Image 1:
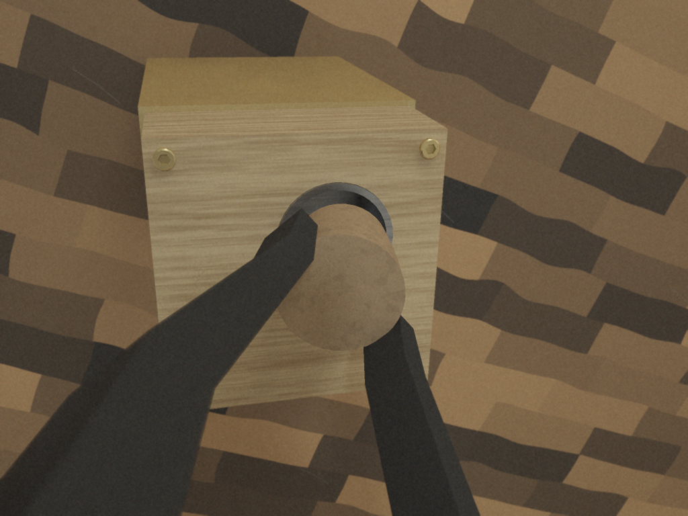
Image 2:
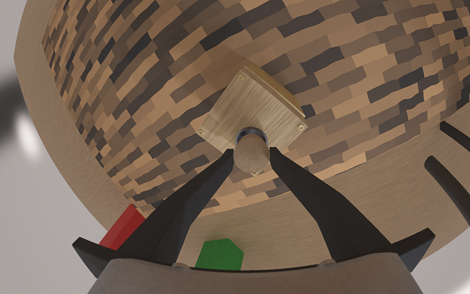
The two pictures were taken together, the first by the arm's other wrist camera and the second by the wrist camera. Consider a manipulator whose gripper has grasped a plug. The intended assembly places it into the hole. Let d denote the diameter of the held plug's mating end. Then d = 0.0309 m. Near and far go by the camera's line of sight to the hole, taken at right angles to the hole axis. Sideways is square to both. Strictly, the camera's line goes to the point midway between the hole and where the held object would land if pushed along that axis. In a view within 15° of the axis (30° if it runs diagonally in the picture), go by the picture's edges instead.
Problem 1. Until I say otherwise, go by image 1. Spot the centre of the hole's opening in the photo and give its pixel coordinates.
[336, 240]
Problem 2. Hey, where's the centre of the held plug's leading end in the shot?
[341, 248]
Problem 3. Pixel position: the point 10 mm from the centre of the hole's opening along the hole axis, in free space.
[343, 253]
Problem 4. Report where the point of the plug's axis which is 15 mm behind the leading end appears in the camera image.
[340, 270]
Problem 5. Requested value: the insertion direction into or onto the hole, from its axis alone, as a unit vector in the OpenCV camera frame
[-0.23, -0.39, 0.89]
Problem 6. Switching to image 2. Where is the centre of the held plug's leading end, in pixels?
[251, 146]
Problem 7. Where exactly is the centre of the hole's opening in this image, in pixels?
[251, 142]
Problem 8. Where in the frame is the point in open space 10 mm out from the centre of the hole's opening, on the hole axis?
[250, 146]
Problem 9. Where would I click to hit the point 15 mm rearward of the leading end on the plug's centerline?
[251, 151]
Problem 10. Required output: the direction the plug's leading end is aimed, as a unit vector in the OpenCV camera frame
[0.07, -0.29, 0.95]
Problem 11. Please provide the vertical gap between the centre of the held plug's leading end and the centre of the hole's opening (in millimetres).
8.6
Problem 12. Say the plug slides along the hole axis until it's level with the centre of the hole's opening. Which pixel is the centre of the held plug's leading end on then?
[252, 143]
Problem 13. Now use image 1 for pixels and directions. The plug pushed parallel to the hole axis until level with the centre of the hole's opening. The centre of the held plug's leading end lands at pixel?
[334, 237]
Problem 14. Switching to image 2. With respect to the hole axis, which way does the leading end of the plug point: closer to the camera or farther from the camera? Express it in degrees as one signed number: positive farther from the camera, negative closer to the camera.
13
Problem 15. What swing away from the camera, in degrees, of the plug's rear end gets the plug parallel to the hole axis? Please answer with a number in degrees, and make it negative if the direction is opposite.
13
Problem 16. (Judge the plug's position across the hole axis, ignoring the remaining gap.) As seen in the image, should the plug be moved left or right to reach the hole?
Left
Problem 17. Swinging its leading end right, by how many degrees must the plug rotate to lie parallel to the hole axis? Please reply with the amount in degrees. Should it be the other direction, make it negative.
5
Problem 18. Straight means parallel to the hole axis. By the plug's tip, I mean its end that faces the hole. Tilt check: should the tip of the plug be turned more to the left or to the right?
right
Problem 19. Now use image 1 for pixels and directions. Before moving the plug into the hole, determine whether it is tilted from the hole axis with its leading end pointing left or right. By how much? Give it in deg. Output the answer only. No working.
12° right
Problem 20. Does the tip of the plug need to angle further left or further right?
Further left
